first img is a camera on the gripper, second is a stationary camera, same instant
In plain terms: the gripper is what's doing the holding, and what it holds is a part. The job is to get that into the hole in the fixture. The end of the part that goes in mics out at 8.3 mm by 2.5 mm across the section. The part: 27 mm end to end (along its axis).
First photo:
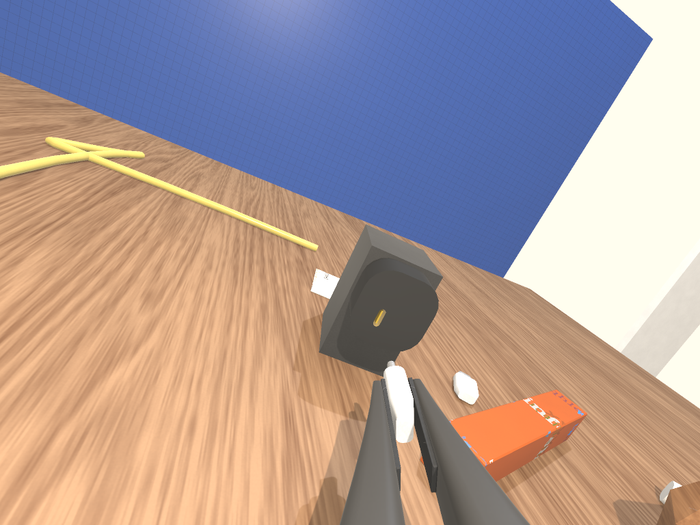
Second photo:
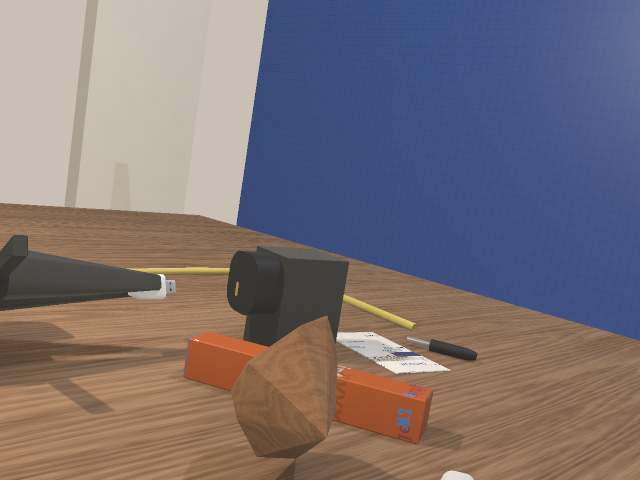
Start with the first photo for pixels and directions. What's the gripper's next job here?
Roll the part 26° clockwise, as seen from its rear end. Then slide it straight in.
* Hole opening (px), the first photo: [379, 317]
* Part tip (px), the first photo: [390, 370]
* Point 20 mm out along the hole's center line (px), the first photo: [384, 341]
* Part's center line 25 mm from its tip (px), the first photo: [403, 423]
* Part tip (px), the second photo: [175, 287]
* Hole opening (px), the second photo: [236, 288]
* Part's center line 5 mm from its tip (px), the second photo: [166, 287]
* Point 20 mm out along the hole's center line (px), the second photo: [206, 288]
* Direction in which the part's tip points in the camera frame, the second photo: [0.80, 0.05, 0.60]
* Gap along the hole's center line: 39.7 mm
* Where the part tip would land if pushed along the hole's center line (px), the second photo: [236, 288]
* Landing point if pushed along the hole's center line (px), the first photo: [379, 317]
